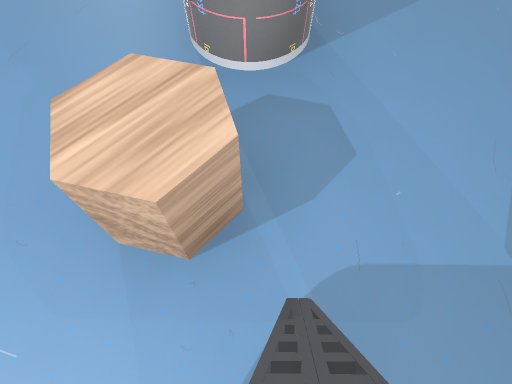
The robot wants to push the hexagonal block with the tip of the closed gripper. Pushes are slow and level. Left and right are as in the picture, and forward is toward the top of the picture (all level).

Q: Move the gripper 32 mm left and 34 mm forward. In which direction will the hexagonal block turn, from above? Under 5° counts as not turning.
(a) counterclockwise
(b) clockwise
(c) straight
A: c

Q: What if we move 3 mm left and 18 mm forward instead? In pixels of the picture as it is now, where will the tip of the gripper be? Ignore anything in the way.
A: (284, 245)
